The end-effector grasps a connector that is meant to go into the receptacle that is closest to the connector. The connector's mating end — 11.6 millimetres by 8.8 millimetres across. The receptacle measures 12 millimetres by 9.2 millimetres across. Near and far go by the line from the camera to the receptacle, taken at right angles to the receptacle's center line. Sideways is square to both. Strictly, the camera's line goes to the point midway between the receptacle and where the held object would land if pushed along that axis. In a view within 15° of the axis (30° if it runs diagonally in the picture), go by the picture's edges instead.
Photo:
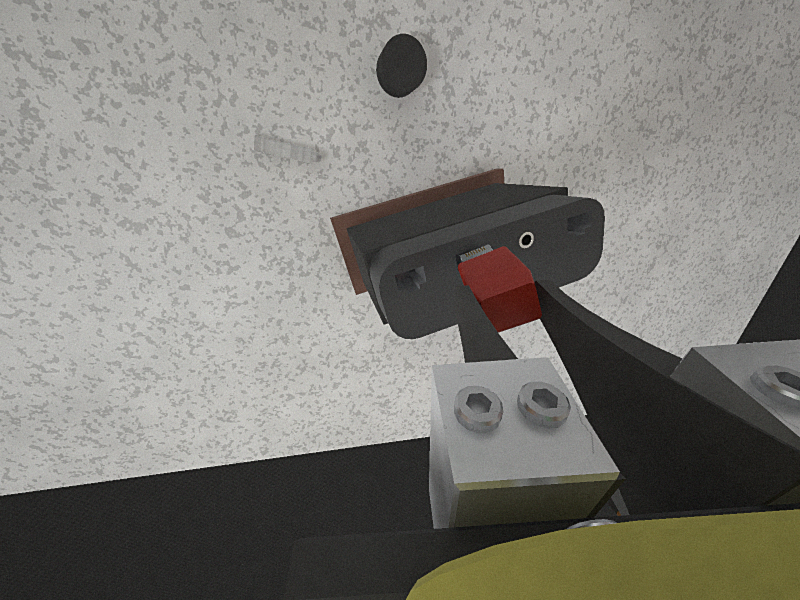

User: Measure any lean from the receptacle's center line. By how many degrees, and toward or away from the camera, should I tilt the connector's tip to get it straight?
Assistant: 10.1 degrees, toward the camera.

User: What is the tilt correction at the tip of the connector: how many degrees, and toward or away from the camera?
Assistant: 10.1° toward the camera

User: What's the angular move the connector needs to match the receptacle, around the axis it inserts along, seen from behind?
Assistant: 10.0 degrees clockwise

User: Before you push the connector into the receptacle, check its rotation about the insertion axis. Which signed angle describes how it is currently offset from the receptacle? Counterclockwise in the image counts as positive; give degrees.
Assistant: +10.0°

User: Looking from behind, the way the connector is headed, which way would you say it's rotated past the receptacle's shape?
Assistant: Counterclockwise.

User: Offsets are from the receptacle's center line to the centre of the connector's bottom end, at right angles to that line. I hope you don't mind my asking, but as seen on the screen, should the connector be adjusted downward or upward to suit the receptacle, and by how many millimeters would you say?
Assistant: Downward, 2 mm

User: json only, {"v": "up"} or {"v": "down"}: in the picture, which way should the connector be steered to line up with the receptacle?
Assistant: {"v": "down"}

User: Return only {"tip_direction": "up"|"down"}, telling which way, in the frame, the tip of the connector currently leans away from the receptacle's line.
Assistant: {"tip_direction": "up"}
